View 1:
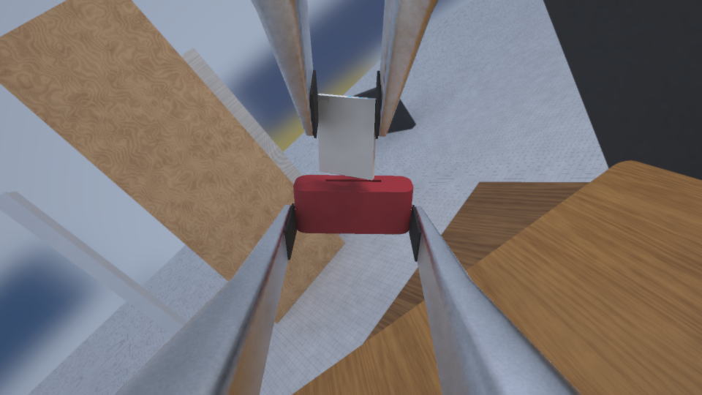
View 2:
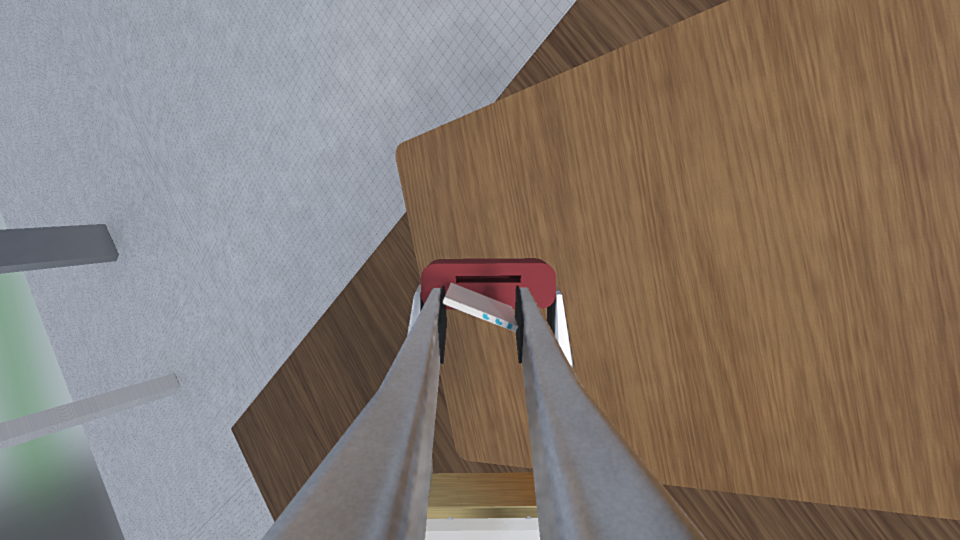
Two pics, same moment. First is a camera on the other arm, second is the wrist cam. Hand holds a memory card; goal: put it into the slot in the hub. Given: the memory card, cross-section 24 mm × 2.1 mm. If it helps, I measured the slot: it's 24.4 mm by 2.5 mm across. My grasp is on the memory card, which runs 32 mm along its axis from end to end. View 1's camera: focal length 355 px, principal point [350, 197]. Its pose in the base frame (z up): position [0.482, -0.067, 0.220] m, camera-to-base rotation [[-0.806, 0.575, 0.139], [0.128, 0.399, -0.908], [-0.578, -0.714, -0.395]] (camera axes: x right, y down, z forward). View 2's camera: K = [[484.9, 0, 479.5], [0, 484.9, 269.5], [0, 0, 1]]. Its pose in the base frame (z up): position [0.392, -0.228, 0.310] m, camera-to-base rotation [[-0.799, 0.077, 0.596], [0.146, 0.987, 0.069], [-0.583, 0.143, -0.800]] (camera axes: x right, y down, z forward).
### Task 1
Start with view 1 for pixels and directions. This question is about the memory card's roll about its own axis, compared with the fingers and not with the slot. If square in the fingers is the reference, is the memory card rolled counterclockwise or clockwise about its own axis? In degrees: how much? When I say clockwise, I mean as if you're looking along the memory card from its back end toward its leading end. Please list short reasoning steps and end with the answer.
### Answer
Across its leading end, its midline runs from [320, 170] to [373, 179]
Square in the fingers, that would run from [317, 174] to [374, 175]
So it's rolled about 22° clockwise
Final answer: Clockwise, 22°
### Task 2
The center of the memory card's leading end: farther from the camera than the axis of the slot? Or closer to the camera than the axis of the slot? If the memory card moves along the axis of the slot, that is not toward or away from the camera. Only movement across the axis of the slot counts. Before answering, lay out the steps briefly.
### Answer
Leading end at [346, 175], slot at [353, 180]
Gap along the axis ≈ 5.0 mm
Pushed straight in, it lands at [346, 185]
Its miss has a component of 5.5 px closer to the camera
Scale that way ≈ 0.94 px/mm
Offset = 5.5 / 0.94 = 5.9 mm
Final answer: Closer
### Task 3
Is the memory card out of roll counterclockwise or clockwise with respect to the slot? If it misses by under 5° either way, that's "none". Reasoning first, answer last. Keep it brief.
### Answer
Across its leading end, its midline runs from [320, 170] to [373, 179]
Matched to the slot, that would run from [317, 174] to [374, 175]
So it's rolled about 22° clockwise
Final answer: Clockwise
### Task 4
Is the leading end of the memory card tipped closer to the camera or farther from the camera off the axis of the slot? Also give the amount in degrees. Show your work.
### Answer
If it were straight, the memory card would be seen about 68° from end-on
It's seen about 68° from end-on
Its back end leans 68 - 68 = 0°
Final answer: 0°
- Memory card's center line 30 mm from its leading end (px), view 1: [346, 101]
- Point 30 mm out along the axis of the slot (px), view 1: [354, 111]
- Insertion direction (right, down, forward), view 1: [-0.01, 0.90, 0.44]
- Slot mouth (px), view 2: [488, 279]
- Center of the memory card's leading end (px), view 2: [480, 297]
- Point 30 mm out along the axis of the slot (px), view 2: [489, 291]
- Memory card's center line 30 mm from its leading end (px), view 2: [480, 313]
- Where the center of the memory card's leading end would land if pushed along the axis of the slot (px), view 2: [480, 294]
